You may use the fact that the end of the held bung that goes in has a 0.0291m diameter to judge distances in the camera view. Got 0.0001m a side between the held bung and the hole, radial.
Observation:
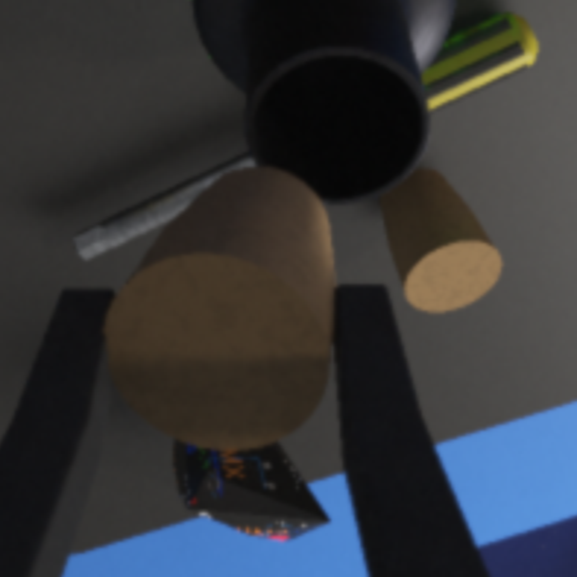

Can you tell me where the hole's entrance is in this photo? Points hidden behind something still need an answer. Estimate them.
(338, 131)
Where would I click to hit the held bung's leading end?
(260, 229)
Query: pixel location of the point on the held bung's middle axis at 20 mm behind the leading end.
(239, 289)
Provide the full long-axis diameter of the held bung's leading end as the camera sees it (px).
138
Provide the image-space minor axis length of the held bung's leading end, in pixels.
121
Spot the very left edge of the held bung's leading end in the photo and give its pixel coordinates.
(193, 228)
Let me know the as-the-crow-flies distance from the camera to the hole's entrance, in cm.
17.0 cm
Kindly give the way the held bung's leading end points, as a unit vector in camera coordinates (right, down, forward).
[0.14, -0.37, 0.92]
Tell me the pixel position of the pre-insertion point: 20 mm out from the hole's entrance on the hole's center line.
(345, 199)
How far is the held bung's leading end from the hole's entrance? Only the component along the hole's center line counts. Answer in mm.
11.3 mm
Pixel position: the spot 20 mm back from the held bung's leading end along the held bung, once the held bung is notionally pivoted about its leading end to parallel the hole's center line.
(259, 310)
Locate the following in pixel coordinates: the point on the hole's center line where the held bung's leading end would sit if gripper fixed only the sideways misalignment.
(342, 168)
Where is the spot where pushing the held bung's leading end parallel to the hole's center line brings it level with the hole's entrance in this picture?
(261, 190)
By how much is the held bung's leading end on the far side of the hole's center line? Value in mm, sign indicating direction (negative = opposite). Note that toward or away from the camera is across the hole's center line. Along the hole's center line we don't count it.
11.9
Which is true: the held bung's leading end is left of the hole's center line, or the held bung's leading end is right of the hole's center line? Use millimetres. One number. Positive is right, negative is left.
-13.9
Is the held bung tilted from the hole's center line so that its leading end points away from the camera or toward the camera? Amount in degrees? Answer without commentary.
11.4° away
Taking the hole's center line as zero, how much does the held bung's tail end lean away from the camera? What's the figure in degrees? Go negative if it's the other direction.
-11.4
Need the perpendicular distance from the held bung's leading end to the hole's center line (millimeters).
18.2
